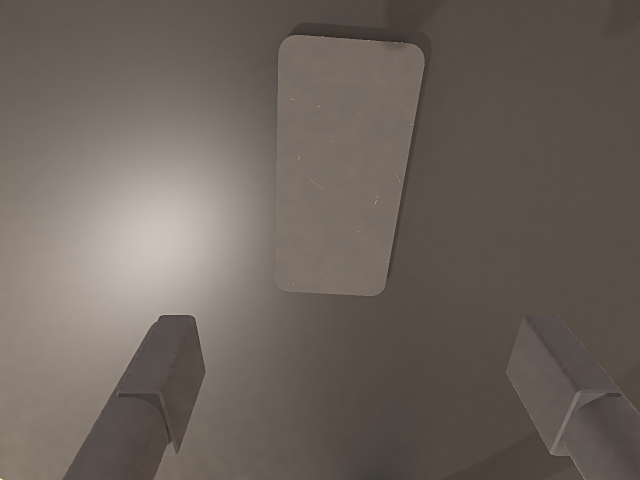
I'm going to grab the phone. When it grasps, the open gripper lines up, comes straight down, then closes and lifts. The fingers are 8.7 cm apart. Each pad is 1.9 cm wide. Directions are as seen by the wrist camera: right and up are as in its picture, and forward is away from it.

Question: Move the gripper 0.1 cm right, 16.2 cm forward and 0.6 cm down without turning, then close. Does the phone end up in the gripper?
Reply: Yes

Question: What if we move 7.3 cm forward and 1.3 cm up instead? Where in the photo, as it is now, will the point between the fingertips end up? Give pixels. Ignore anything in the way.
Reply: (342, 275)

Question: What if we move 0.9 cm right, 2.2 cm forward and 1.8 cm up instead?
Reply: (378, 273)
